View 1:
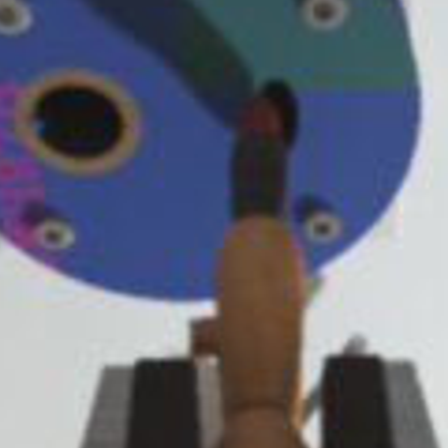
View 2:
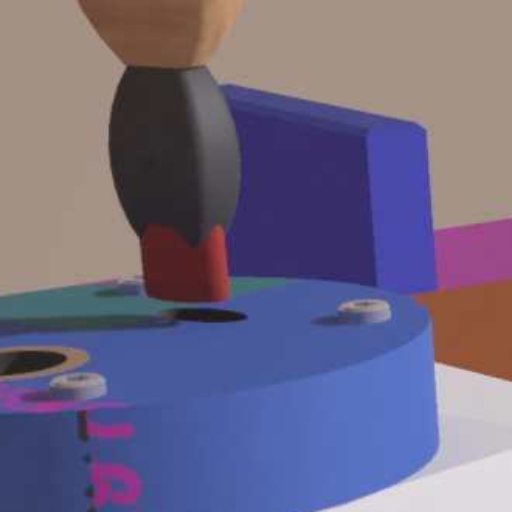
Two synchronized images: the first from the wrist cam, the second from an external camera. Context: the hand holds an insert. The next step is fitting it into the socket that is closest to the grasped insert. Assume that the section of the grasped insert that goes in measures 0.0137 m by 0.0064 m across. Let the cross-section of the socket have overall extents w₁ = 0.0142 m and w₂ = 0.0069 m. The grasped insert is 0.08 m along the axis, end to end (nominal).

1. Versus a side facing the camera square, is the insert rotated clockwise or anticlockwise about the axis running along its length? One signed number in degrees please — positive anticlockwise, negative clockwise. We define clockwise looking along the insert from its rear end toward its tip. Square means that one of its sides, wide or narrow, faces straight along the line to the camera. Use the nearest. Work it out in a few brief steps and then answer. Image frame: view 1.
Across its tip, its midline runs from (238, 132) to (279, 132)
Square to the camera, that would run from (238, 132) to (279, 132)
So it's rolled about 0°
Final answer: 0
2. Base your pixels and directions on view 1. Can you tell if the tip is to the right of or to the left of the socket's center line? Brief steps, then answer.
Tip at (259, 132), socket at (276, 118)
Gap along the axis ≈ 2.8 mm
Pushed straight in, it lands at (258, 122)
Its miss has a component of 17.7 px to the left
Scale that way ≈ 6.56 px/mm
Offset = 17.7 / 6.56 = 2.7 mm
Final answer: Left
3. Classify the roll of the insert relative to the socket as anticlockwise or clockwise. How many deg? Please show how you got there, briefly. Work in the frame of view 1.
Across its tip, its midline runs from (238, 132) to (279, 132)
Matched to the socket, that would run from (238, 133) to (279, 132)
So it's rolled about 1° clockwise
Final answer: 1° clockwise
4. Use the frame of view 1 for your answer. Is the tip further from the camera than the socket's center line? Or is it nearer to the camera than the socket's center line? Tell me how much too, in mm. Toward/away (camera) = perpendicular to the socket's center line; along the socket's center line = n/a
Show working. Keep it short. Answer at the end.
View 1: tip at (259, 132), socket at (276, 118)
View 2: tip at (186, 296), socket at (202, 315)
Let g be the gap along the axis, d the offset away from view 1's camera, and s the offset to the right in view 1
s ≈ -2.7 mm
In view 1 it looks 2.0 mm out along the axis: 0.56 g + 0.83 d + 0.01 s = 2.0
In view 2 it looks 2.3 mm out along the axis: 0.98 g - 0.14 d + 0.12 s = 2.3
Solving: g = 2.8 mm, d = 0.6 mm
Final answer: 0.6 mm further
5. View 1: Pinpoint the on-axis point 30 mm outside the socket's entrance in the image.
(280, 249)
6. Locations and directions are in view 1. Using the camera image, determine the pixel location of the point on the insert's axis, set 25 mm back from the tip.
(259, 241)
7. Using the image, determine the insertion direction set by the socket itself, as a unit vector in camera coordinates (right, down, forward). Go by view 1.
[-0.07, -0.66, 0.75]
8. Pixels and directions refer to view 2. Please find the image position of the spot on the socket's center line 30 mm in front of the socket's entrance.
(181, 66)
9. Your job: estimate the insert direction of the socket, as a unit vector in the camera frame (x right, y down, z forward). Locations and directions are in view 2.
[0.06, 0.97, 0.23]
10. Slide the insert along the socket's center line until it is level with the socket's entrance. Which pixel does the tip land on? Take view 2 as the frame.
(188, 319)
